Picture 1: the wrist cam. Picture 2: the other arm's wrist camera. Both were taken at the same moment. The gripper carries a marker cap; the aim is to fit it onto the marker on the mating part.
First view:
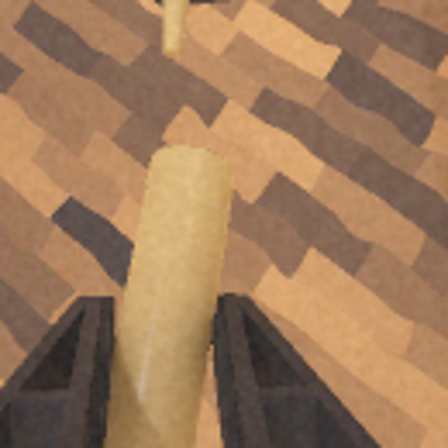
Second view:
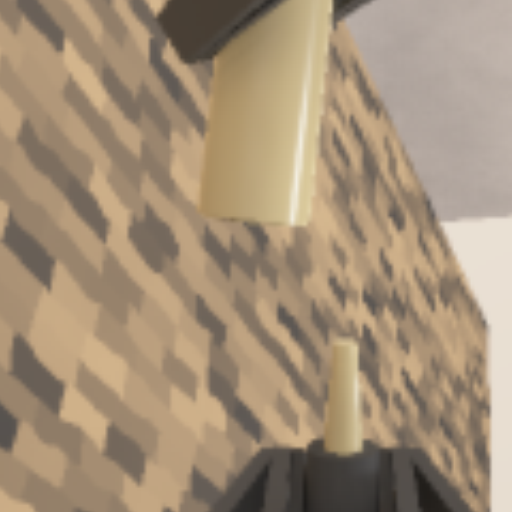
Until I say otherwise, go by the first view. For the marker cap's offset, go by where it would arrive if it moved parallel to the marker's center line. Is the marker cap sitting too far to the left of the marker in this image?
No
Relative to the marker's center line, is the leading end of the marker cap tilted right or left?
Right
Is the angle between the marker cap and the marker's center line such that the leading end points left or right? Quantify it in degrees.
Right, 6°
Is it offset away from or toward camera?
Away
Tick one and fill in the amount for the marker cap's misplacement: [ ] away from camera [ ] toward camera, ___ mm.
Away from camera, 8.9 mm
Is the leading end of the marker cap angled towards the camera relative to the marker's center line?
No
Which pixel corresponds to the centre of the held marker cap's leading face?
(194, 162)
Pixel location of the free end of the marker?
(171, 53)
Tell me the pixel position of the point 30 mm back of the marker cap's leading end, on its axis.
(152, 401)
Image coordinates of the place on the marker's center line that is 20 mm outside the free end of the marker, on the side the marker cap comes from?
(160, 199)
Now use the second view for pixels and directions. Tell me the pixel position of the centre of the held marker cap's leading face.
(253, 219)
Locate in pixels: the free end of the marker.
(345, 342)
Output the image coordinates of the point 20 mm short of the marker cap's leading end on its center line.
(274, 24)
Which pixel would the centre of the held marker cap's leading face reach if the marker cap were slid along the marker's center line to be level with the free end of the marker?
(249, 337)
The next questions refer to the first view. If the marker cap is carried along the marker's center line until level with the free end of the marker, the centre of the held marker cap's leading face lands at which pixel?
(199, 82)
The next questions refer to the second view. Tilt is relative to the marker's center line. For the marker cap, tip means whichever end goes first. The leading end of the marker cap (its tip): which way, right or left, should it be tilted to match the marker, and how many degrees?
Right, 5°
